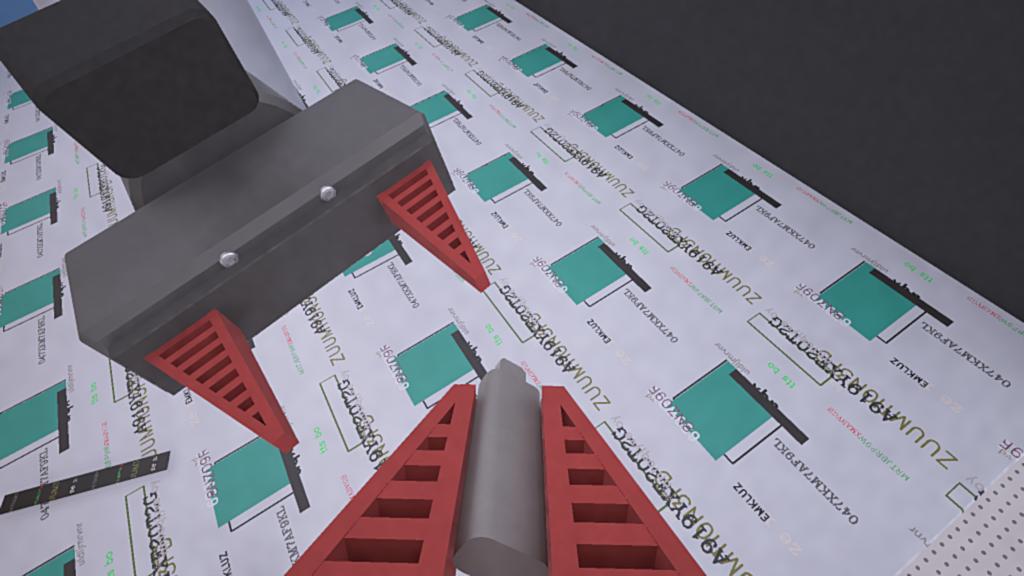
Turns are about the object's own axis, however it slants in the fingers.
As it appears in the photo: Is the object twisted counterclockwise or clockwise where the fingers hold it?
clockwise
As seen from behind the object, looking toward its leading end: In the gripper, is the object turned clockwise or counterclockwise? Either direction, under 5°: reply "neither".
clockwise
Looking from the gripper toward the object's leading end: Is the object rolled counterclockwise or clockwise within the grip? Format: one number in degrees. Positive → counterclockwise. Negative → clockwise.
-32
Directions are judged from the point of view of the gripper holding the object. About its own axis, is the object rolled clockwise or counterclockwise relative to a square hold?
clockwise
